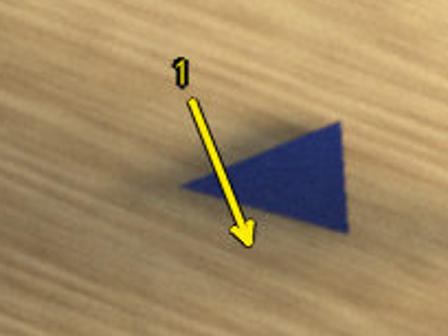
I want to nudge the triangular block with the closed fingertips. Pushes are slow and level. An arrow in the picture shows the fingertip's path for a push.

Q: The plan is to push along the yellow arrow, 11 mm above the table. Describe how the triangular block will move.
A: It slides, and turns counterclockwise by about 55° (seen from above).

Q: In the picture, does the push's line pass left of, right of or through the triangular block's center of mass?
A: Left of it

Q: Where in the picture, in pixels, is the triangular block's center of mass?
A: (289, 181)

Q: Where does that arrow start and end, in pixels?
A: From (192, 101) to (248, 242)
